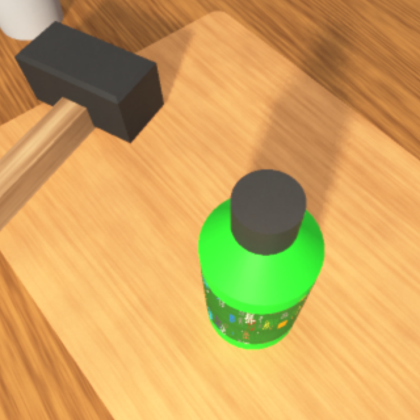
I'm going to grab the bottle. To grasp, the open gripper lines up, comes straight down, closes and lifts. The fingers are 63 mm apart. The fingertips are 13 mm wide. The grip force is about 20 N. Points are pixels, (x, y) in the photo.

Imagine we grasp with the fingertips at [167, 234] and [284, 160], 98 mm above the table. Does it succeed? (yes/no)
no
